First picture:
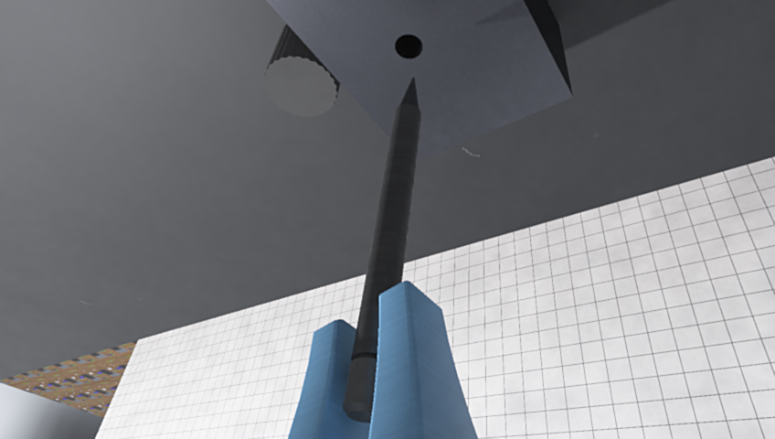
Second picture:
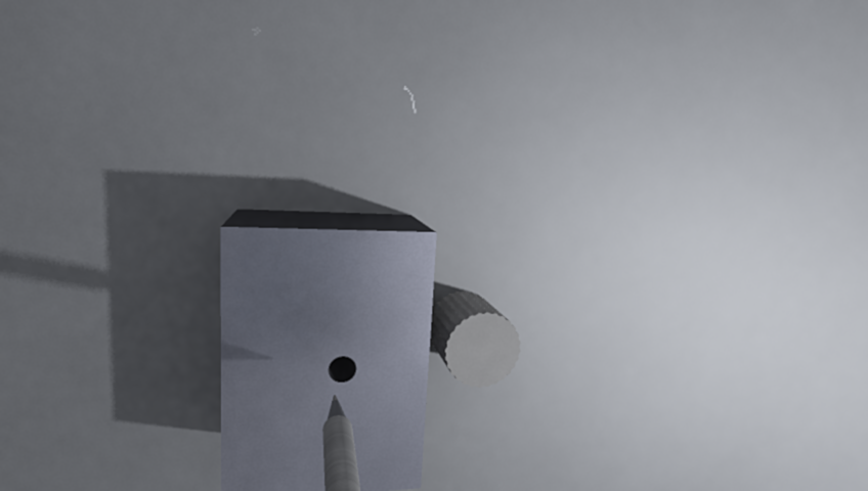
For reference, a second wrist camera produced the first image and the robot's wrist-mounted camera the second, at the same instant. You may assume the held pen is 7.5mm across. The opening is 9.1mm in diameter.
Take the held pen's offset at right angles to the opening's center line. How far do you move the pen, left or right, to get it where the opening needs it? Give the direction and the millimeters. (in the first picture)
2.6 mm left
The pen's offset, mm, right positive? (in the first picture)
2.6 mm
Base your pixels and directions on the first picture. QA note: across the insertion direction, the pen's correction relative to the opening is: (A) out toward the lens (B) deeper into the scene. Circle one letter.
B
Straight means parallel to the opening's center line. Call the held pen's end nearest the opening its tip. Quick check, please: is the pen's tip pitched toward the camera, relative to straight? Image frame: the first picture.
No
